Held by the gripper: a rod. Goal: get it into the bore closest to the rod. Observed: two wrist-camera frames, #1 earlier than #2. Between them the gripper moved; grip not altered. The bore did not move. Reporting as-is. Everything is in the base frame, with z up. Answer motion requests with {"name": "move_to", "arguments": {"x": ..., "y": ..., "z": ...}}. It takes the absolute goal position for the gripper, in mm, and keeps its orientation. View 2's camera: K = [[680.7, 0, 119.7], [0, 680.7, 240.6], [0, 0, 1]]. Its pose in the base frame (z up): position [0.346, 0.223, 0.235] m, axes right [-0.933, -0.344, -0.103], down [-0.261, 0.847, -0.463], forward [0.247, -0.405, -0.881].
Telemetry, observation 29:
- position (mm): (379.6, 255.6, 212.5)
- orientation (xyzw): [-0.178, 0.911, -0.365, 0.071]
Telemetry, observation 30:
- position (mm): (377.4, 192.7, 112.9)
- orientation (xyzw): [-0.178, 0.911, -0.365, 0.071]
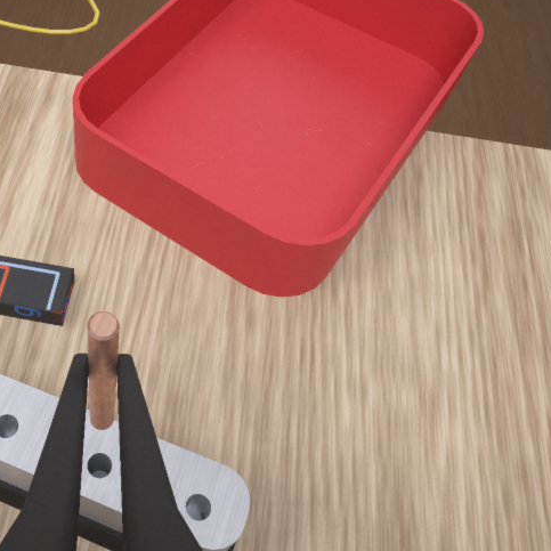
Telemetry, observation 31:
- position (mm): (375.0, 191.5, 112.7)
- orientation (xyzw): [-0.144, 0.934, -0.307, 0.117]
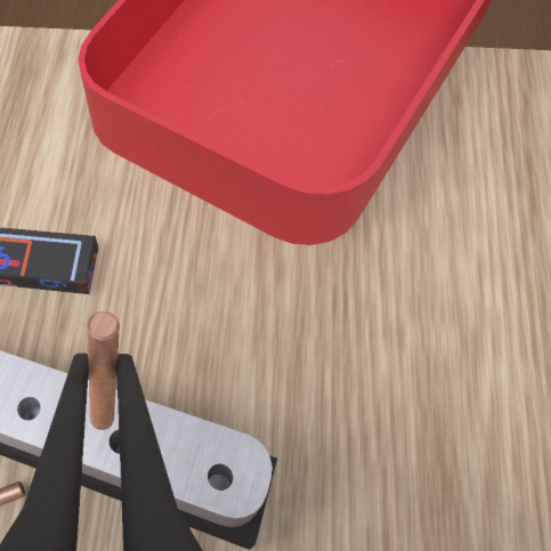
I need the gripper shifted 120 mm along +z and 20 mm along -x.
{"name": "move_to", "arguments": {"x": 355.0, "y": 191.5, "z": 232.7}}
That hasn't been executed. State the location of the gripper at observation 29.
(379.6, 255.6, 212.5)
